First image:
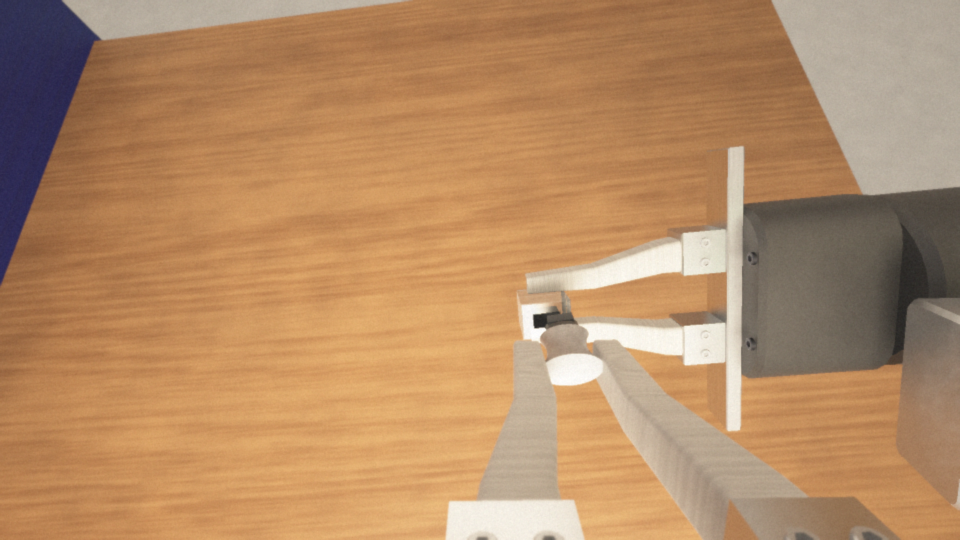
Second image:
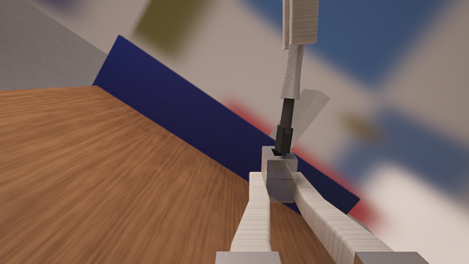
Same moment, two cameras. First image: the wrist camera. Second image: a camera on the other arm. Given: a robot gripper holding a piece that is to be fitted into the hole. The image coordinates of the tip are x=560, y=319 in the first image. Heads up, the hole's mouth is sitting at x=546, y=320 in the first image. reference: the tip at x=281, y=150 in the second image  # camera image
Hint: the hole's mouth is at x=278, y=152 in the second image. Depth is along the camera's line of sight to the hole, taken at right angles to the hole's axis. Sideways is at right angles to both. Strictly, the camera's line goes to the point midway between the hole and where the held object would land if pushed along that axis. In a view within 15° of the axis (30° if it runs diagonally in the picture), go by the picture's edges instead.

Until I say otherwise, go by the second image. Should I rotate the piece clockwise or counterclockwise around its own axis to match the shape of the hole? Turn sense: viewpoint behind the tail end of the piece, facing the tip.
clockwise
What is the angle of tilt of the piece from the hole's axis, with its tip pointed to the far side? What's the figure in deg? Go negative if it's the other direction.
-7
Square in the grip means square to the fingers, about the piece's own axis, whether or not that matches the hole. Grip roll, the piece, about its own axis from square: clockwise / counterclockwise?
counterclockwise
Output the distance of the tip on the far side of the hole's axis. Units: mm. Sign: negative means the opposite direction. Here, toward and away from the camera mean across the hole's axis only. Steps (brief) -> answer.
The second image: tip at x=281, y=150, hole at x=278, y=152
The first image: tip at x=560, y=319, hole at x=546, y=320
Let g be the gap along the axis, d the offset away from the second image's camera, and s the offset to the right in the second image
s ≈ 1.5 mm
In the second image it looks 0.6 mm out along the axis: 0.94 g + 0.35 d = 0.6
In the first image it looks 4.7 mm across the axis (right is positive): -0.85 d + 0.52 s = 4.7
Solving: g = 2.4 mm, d = -4.6 mm
Final answer: -4.6
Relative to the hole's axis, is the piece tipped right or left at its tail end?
right
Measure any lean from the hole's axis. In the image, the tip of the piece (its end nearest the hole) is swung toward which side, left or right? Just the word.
left
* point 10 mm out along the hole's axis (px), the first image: x=550, y=328
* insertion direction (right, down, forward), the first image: [0.01, -0.19, 0.98]
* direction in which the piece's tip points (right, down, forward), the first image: [0.13, -0.10, 0.99]
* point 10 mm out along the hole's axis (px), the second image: x=279, y=133
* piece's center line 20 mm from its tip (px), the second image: x=287, y=110
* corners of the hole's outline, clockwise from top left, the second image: x=271, y=148, x=281, y=148, x=286, y=155, x=275, y=155
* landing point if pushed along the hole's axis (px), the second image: x=281, y=155
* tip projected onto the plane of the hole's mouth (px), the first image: x=559, y=318
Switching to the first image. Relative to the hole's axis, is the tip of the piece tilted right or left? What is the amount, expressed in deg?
4° right
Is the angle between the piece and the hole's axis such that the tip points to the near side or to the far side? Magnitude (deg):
8° to the far side
